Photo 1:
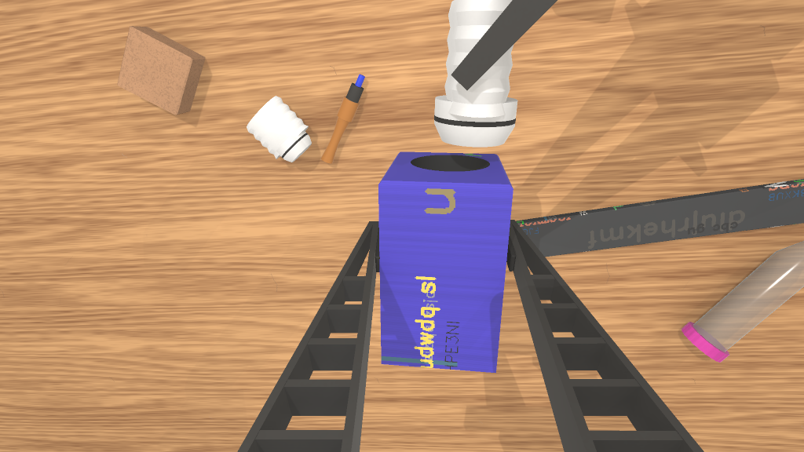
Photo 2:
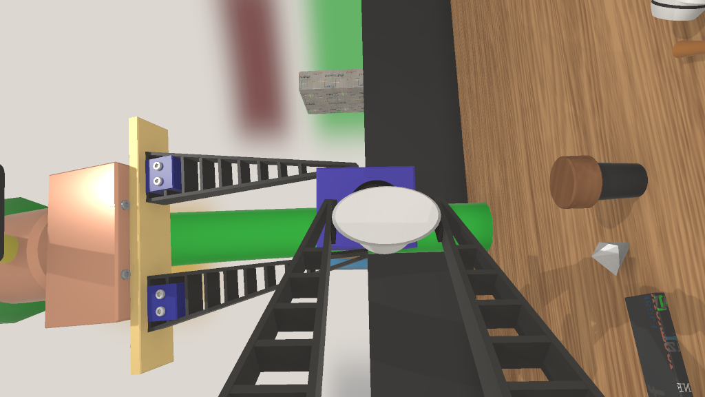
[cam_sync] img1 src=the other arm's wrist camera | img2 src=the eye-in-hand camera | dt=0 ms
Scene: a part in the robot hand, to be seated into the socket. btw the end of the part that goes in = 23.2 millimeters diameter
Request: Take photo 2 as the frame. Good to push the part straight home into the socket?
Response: Not yet. Move the part 2.0 mm left and 6.4 mm up in the image. Then slide it straight in.
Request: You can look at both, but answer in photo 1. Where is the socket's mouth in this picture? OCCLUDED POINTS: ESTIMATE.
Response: [449, 162]
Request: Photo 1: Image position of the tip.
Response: [472, 140]
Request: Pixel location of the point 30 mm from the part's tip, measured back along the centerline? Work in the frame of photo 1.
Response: [481, 29]
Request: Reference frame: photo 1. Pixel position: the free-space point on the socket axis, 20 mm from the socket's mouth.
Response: [452, 92]
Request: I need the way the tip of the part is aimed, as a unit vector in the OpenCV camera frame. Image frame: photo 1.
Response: [-0.02, 0.93, 0.37]
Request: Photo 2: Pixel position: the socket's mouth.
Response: [376, 208]
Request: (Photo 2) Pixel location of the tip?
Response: [382, 223]
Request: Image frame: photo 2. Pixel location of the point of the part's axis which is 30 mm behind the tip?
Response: [385, 217]
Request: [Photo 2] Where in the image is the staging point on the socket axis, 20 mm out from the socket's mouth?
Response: [379, 202]
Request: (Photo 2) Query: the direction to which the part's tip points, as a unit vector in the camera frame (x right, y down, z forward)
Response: [0.05, 0.13, 0.99]
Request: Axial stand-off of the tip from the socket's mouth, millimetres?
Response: 6.3 mm
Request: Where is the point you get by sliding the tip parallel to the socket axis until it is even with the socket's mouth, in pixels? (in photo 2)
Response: [381, 224]
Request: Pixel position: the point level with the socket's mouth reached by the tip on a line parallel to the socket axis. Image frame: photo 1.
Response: [471, 161]
